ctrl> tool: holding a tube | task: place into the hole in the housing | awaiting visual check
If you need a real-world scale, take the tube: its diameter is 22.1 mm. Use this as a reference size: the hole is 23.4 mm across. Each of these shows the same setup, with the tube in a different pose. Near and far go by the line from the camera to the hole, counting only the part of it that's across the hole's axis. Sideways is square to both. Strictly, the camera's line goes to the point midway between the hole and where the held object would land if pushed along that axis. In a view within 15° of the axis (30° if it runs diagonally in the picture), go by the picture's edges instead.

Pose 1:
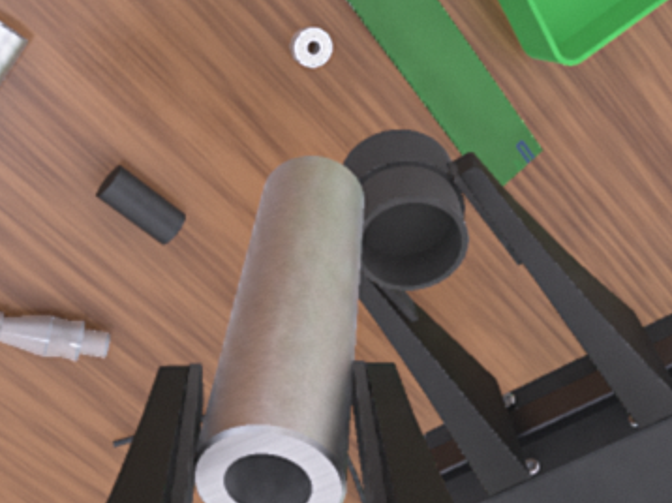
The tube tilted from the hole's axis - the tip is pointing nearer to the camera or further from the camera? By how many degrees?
Further, 2°

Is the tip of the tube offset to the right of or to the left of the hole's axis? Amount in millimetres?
Left, 20.0 mm
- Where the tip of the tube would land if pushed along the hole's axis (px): (312, 192)
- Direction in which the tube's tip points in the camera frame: [0.11, -0.50, 0.86]

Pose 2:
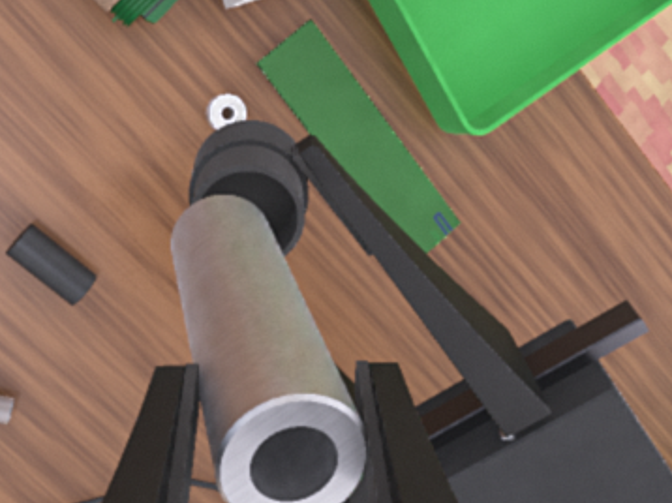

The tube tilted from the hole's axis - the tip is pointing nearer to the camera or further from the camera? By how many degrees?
Further, 2°

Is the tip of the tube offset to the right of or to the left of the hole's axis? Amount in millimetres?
Left, 5.5 mm
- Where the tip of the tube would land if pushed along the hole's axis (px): (223, 221)
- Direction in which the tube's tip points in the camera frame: [-0.20, -0.34, 0.92]

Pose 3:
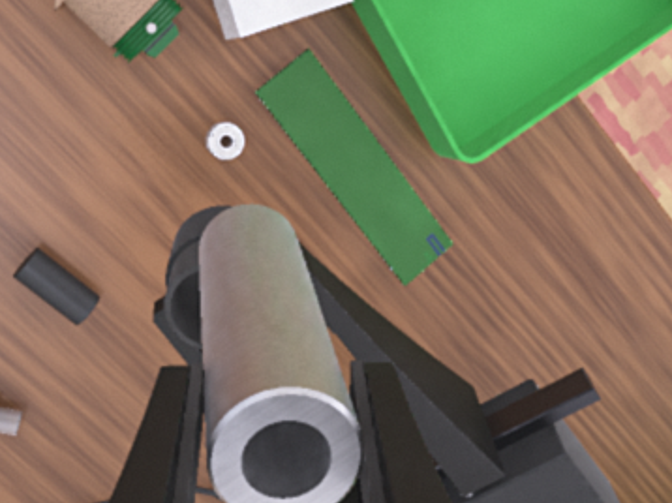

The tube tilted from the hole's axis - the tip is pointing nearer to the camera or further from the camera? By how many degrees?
Further, 7°

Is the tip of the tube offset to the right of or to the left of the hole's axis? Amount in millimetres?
Right, 5.7 mm
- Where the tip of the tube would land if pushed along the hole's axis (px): (252, 218)
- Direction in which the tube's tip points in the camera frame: [-0.11, -0.30, 0.95]

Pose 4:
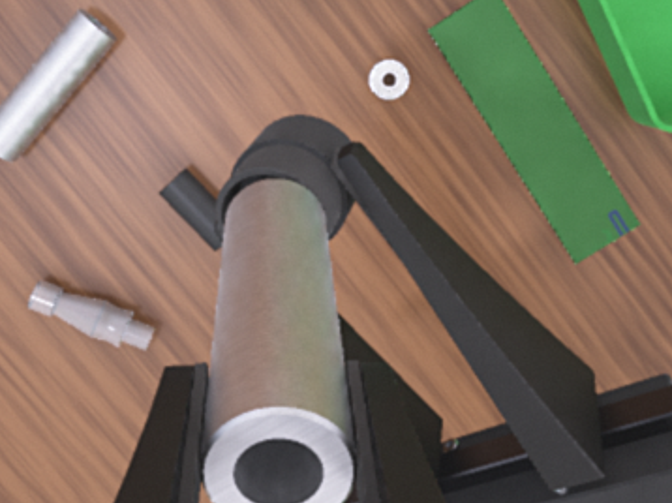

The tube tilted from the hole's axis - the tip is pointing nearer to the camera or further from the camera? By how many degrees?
Further, 11°

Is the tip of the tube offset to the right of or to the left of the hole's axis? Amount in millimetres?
Right, 1.3 mm
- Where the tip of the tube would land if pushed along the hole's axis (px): (280, 217)
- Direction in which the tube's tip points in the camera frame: [-0.02, -0.41, 0.91]

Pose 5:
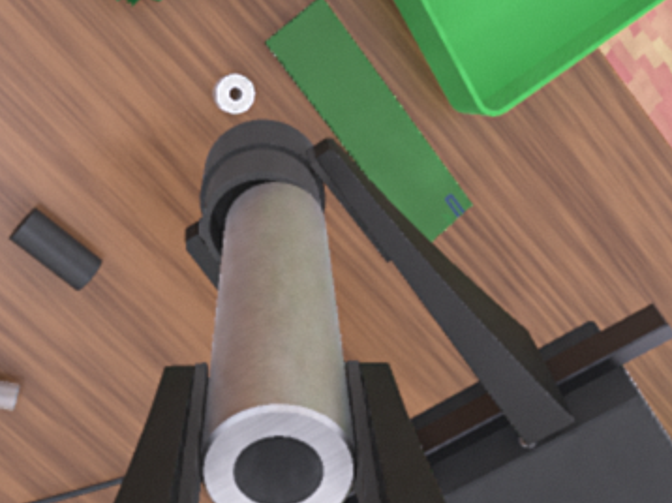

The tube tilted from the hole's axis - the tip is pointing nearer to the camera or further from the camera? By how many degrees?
Further, 1°

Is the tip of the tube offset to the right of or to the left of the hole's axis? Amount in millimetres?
Right, 2.9 mm
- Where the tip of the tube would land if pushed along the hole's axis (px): (275, 227)
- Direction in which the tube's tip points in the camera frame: [-0.02, -0.39, 0.92]

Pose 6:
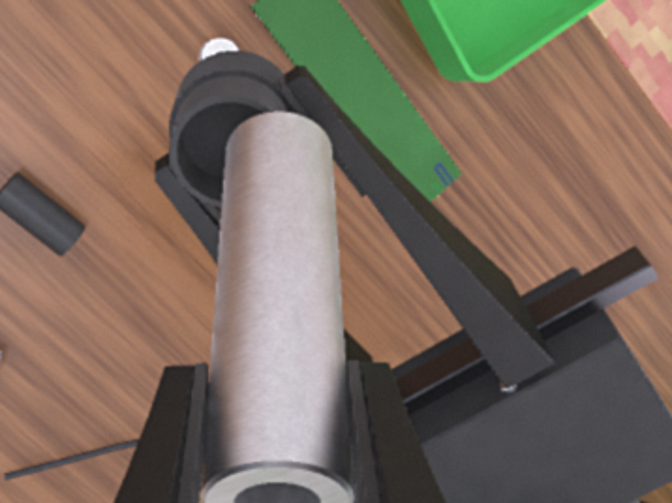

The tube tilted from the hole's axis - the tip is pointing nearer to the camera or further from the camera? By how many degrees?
Nearer, 19°

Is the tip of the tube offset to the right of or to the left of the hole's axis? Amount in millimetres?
Right, 10.2 mm
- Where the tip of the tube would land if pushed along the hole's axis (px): (278, 143)
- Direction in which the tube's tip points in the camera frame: [0.00, -0.68, 0.73]

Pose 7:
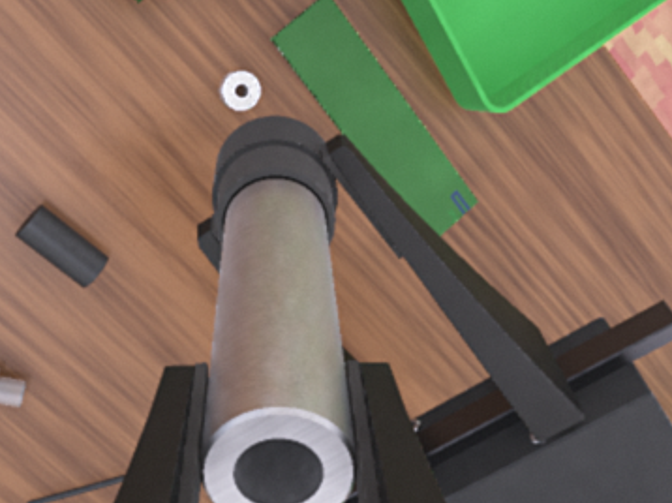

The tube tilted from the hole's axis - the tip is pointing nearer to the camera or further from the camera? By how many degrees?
0°

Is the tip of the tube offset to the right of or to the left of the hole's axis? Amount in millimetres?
0.0 mm
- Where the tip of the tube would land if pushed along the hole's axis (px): (275, 224)
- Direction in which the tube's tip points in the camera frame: [-0.02, -0.41, 0.91]

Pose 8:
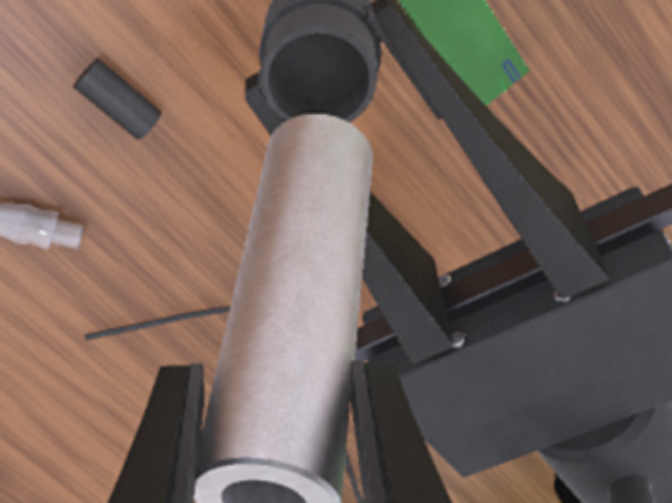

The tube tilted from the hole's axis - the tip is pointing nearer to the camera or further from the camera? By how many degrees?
Nearer, 10°

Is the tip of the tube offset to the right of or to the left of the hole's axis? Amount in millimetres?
Right, 1.0 mm
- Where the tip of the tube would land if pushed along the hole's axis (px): (322, 100)
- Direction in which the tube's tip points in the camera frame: [0.13, -0.67, 0.73]
